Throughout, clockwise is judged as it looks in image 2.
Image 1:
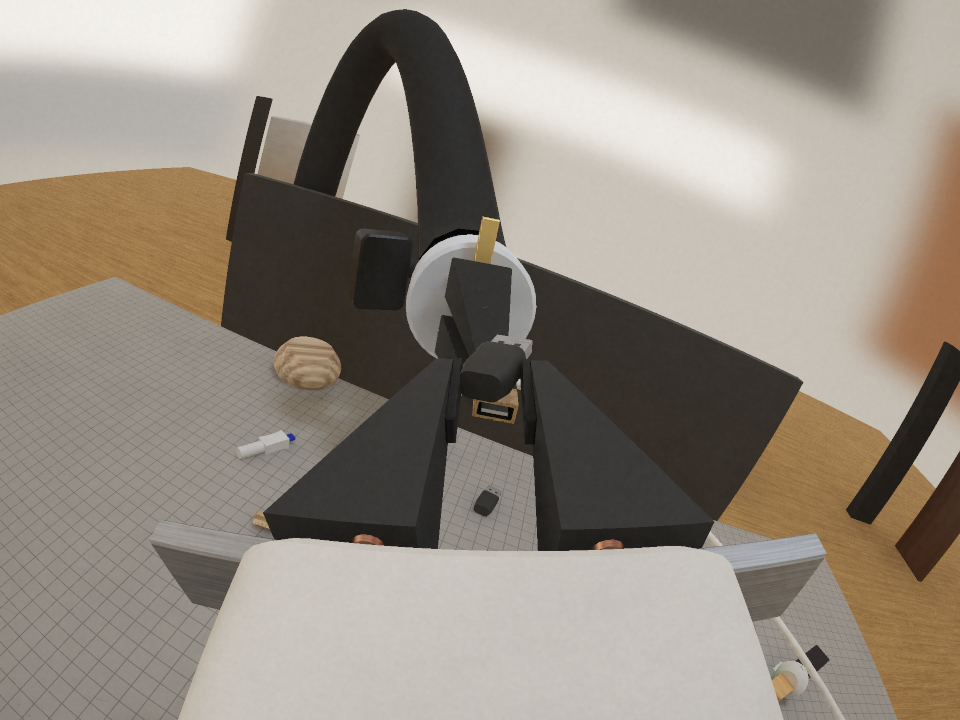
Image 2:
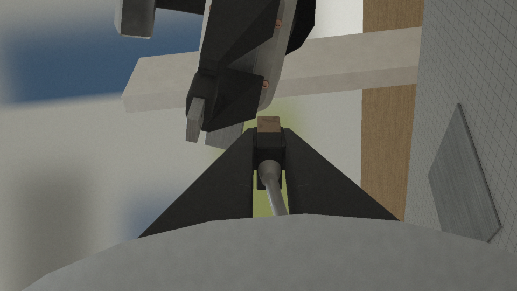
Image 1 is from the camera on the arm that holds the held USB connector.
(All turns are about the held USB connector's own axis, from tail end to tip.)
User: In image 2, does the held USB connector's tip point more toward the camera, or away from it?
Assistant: toward
